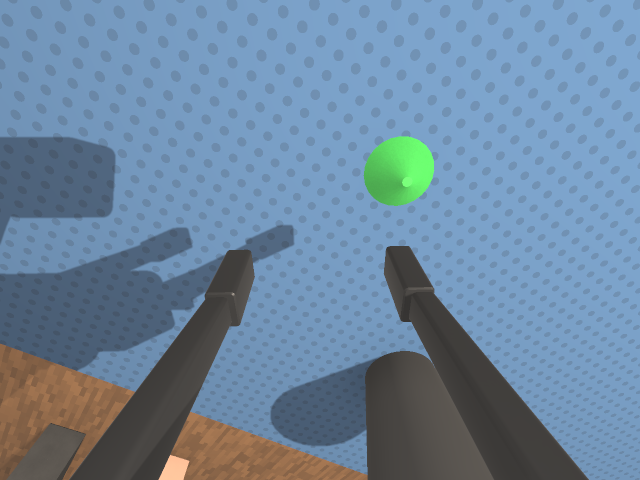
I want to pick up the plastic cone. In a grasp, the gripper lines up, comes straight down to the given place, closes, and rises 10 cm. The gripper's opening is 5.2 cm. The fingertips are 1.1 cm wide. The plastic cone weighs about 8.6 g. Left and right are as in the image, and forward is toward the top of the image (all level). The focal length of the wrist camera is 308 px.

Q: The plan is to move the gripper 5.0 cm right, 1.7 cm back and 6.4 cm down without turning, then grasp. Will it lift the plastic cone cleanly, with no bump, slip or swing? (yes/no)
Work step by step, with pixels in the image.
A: Open fingertips: [357, 232] and [442, 230]
Their height above the table: 1.1 cm
Way in: clear.
Between the pads: nothing. They close 1.8 cm to the side of it.
Answer: no

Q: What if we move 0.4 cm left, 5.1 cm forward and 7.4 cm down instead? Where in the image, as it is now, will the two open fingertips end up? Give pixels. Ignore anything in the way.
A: [261, 109] and [358, 106]

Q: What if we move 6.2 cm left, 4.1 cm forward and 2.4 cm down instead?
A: [99, 148] and [229, 145]

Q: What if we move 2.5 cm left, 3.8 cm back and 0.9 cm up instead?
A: [199, 352] and [321, 349]
